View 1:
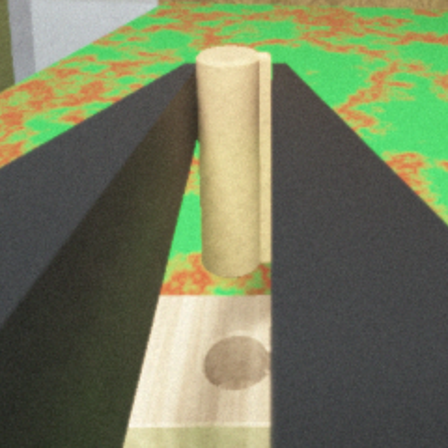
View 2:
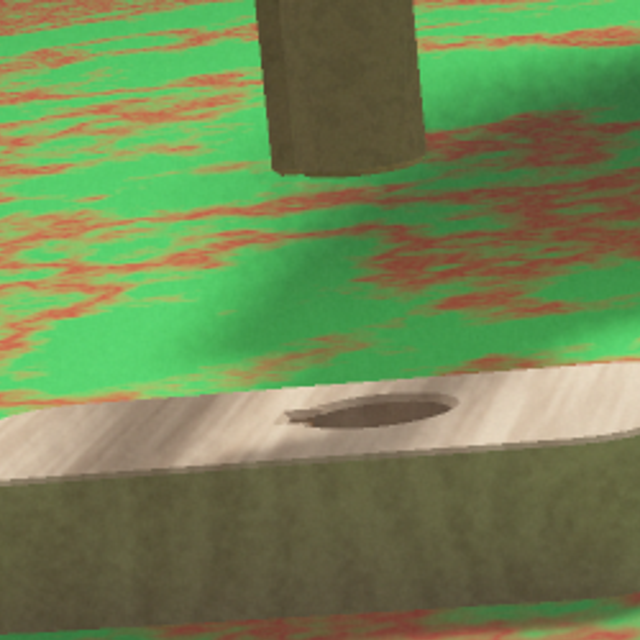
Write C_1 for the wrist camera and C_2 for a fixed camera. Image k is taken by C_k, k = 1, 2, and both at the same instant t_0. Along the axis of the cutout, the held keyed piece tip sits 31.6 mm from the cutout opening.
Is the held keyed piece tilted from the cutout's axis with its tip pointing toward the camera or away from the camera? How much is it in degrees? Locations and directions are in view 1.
0 degrees

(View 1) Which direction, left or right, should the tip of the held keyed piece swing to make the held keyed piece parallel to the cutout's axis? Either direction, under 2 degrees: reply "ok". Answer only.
ok
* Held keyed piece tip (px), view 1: (232, 260)
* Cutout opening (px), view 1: (237, 358)
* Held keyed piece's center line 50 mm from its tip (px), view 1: (229, 89)
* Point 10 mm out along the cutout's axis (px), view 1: (236, 328)
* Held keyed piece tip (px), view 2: (361, 167)
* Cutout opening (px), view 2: (377, 410)
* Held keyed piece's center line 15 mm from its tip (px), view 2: (350, 49)
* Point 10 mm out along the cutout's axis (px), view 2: (370, 334)
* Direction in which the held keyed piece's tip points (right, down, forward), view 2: [0.12, 0.96, 0.26]
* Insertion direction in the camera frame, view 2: [0.13, 0.96, 0.26]
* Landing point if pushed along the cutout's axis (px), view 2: (386, 409)
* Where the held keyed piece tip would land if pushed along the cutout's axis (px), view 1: (233, 358)
